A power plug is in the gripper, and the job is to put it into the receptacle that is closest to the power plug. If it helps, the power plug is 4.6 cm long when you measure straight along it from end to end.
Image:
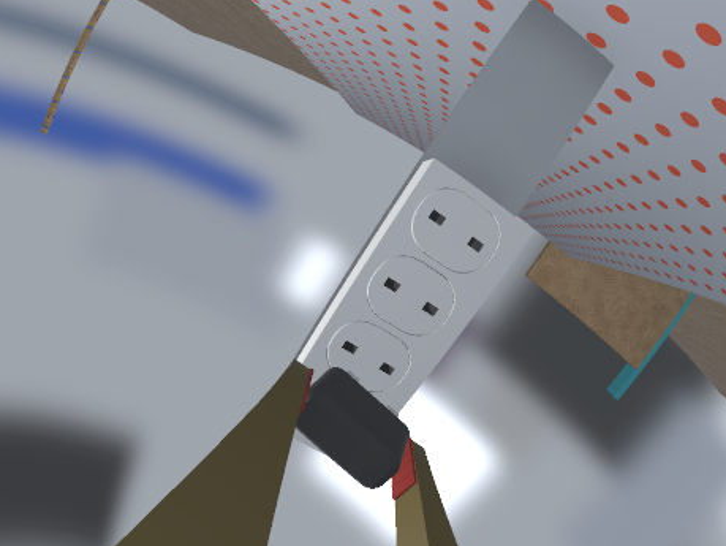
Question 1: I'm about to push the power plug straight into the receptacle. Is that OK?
Not yet. Swing the power plug's back end 13° right and 9° away from the camera, pivoting on its tip. Turn it 7° counterclockwise, as seen from its back end. Shift the power plug 1.1 mm left and 0.6 mm towards the camera. Then guide it straight in.
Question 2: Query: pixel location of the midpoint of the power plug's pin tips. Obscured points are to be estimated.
(371, 395)
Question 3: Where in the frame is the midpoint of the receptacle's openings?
(368, 358)
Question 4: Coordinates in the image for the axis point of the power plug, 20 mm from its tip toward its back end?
(360, 413)
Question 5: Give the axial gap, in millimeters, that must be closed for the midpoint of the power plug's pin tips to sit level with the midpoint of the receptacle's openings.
35.4 mm
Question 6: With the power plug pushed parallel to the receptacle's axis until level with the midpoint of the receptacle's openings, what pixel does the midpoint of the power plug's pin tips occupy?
(370, 359)
